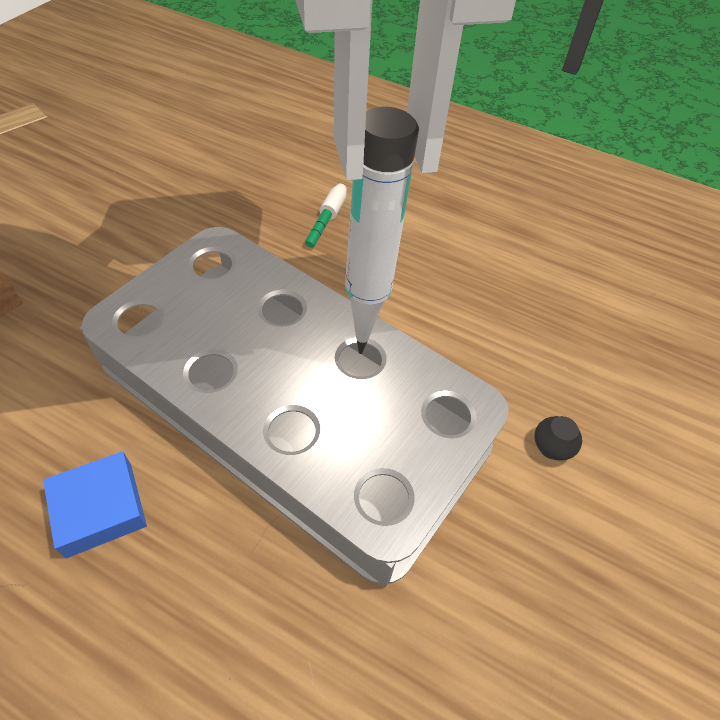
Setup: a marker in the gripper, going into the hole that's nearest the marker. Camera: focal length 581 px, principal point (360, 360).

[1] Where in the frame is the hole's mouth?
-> (360, 357)
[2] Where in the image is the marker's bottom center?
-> (360, 352)
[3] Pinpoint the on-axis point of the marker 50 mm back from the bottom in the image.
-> (370, 272)
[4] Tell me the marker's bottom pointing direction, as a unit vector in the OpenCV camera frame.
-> [-0.07, 0.59, 0.81]
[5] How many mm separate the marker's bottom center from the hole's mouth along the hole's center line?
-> 2.5 mm
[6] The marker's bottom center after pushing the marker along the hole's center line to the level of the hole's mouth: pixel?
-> (360, 355)
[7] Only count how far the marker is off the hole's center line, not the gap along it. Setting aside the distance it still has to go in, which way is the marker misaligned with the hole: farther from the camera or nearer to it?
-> Farther
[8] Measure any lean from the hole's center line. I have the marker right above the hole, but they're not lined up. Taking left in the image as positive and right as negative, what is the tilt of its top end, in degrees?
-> -2°
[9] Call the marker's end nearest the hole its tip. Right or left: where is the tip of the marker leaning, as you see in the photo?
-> left
